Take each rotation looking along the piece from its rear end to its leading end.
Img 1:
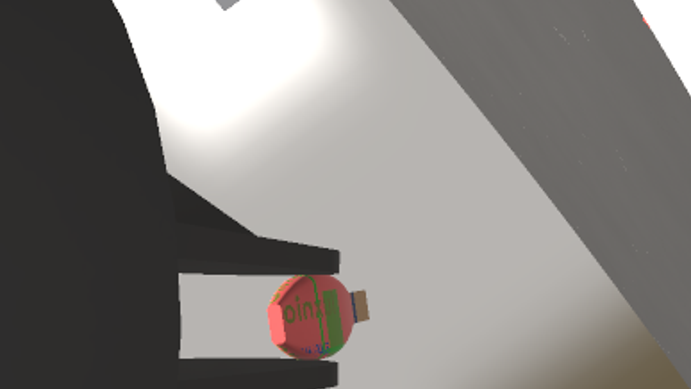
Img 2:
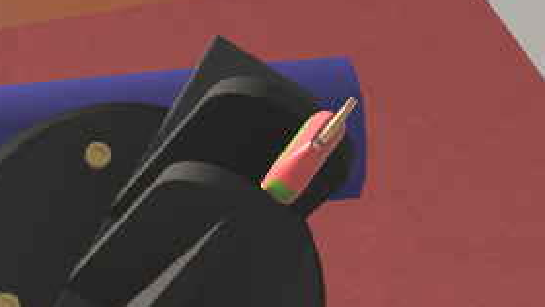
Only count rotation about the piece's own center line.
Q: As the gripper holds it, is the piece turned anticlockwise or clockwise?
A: Anticlockwise
